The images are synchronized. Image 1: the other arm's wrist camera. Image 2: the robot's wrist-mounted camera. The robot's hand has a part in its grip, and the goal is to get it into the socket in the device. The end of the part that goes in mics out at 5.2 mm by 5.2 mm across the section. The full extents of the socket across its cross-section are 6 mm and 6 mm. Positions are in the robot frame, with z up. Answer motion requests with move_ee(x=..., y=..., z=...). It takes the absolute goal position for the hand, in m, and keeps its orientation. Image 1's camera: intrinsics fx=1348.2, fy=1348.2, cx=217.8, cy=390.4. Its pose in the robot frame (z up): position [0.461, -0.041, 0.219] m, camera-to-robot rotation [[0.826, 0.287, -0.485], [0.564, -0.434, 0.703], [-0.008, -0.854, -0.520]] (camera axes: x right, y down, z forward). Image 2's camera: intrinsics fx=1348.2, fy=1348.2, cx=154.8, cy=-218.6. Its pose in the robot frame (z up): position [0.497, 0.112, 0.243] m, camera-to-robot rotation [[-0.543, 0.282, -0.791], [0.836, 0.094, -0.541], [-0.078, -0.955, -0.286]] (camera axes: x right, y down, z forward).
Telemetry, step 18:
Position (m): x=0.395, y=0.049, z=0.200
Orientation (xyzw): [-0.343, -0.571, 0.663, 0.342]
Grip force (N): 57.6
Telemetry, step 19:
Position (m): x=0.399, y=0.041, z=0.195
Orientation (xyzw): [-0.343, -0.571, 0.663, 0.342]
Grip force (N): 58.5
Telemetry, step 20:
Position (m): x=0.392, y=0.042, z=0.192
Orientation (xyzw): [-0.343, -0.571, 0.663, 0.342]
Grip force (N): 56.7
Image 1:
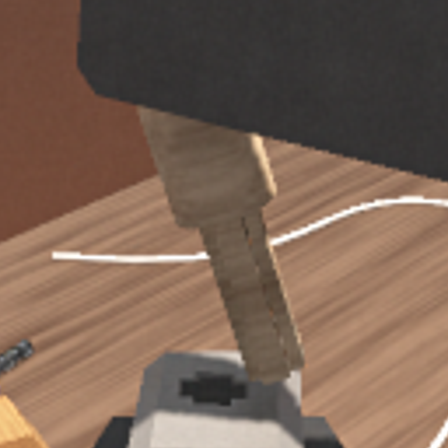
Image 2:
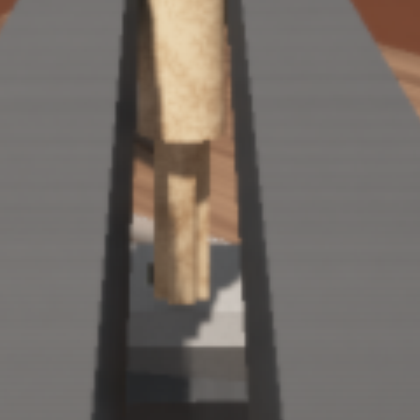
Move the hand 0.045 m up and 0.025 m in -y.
move_ee(x=0.392, y=0.017, z=0.237)

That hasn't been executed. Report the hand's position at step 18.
x=0.395, y=0.049, z=0.200

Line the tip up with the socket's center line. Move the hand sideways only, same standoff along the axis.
move_ee(x=0.387, y=0.039, z=0.192)
